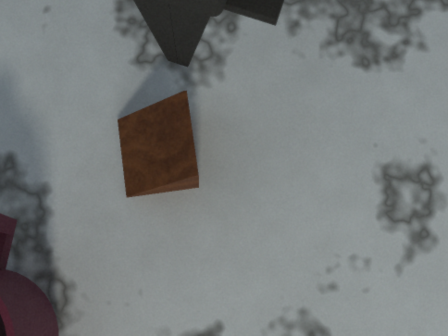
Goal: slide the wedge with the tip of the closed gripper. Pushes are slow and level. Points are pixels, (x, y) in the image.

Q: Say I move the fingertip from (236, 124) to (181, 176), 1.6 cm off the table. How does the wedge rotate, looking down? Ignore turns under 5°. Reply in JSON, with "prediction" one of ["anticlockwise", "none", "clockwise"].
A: {"prediction": "clockwise"}
